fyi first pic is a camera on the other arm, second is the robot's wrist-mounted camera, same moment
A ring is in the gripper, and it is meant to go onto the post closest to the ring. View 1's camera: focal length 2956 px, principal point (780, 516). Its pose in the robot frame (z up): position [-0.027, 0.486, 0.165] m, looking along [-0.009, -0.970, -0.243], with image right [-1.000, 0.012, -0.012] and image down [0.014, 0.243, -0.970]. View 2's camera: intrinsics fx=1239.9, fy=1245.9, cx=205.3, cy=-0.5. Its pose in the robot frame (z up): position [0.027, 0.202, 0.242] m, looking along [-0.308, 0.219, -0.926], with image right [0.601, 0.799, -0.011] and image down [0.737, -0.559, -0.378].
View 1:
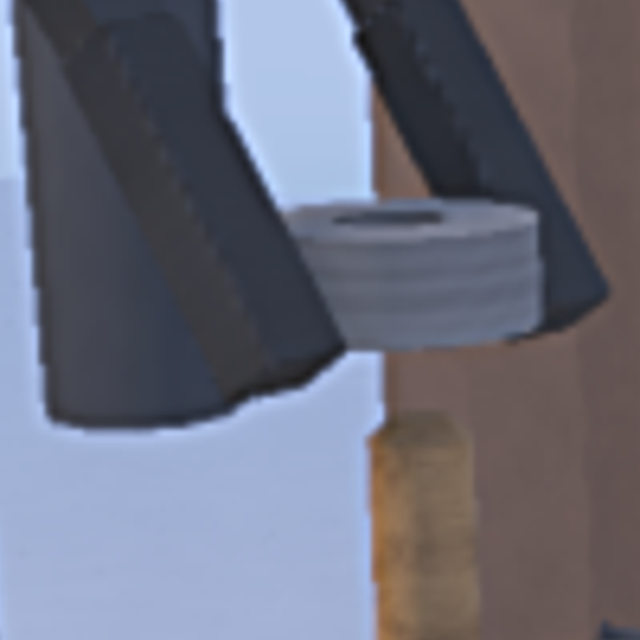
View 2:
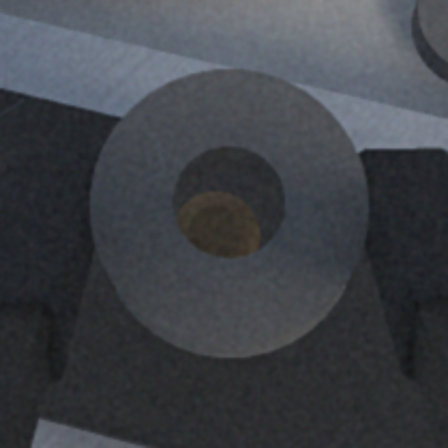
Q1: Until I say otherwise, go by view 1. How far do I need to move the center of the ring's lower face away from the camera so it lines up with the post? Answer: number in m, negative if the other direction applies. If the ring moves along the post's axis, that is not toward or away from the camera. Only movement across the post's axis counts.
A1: 0.0004
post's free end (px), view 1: (418, 416)
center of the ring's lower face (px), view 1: (396, 325)
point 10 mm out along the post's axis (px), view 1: (414, 309)
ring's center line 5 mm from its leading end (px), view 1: (394, 271)
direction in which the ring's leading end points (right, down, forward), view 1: [0.01, 0.97, 0.24]
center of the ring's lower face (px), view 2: (229, 223)
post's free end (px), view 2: (215, 231)
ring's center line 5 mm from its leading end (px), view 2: (229, 212)
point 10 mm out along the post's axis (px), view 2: (215, 211)
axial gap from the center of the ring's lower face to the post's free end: 0.0086 m
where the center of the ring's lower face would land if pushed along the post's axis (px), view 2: (228, 240)
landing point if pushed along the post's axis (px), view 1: (400, 417)

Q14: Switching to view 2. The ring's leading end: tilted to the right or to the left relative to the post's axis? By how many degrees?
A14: 1 deg right
